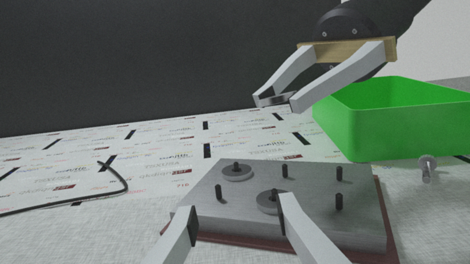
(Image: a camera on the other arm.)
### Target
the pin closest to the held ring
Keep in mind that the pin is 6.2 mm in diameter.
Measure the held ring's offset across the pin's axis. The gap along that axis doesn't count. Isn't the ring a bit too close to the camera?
No
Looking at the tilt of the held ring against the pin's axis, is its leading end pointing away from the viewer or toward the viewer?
Toward
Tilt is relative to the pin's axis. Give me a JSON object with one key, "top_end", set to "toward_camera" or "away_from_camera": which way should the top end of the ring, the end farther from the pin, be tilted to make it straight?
{"top_end": "toward_camera"}
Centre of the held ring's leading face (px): x=278, y=102
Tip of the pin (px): x=274, y=188
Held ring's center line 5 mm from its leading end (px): x=277, y=96
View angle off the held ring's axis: 86.8 deg
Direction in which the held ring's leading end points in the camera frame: [0.25, 0.96, 0.12]
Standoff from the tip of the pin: 77 mm
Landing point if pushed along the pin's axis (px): x=282, y=181
